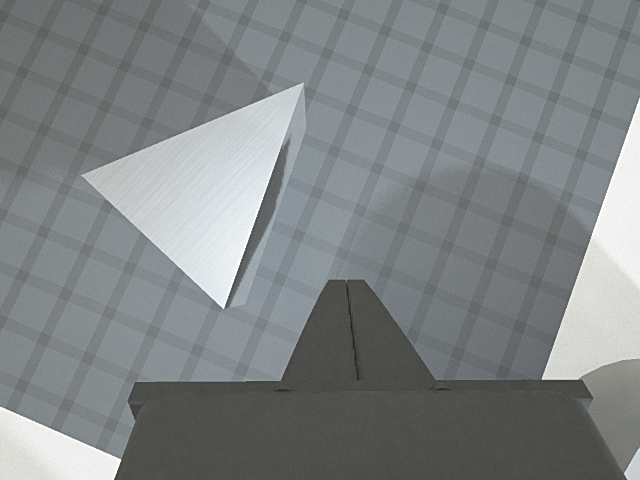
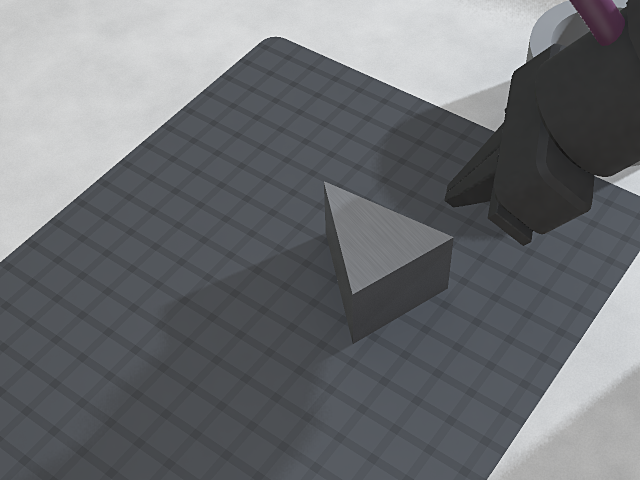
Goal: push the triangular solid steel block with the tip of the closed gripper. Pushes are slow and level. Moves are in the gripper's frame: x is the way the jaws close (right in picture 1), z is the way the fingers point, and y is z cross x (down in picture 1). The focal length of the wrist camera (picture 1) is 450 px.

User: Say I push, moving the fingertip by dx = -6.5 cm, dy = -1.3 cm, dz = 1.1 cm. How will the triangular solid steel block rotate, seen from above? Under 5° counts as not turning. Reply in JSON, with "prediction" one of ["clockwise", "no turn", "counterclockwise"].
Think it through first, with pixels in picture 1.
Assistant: The push goes from (345, 286) to (150, 235).
In picture 1, it goes mostly left.
The center of mass is at (218, 199). Projected to the push's height, it's at (212, 194).
The push's line passes below the center of mass.
Pushing left, below the center of mass, turns it clockwise.
Answer: {"prediction": "clockwise"}

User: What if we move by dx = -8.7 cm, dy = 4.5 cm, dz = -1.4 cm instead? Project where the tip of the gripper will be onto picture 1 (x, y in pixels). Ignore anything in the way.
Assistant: (100, 408)
